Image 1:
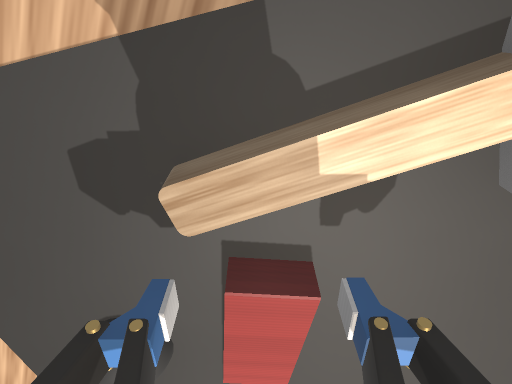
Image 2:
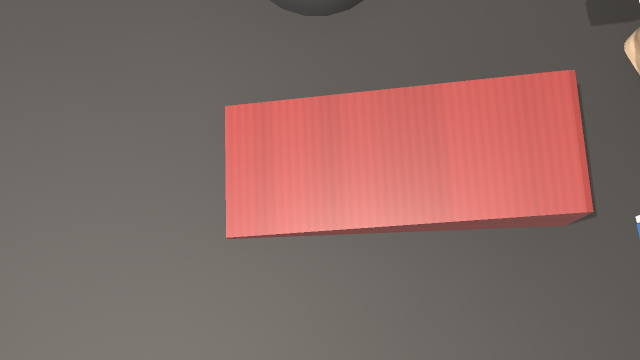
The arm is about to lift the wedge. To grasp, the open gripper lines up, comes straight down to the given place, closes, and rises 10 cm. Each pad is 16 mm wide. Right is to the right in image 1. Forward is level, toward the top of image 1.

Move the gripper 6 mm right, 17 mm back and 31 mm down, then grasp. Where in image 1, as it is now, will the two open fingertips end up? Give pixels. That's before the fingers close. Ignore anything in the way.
(204, 271) and (332, 270)

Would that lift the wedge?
Yes
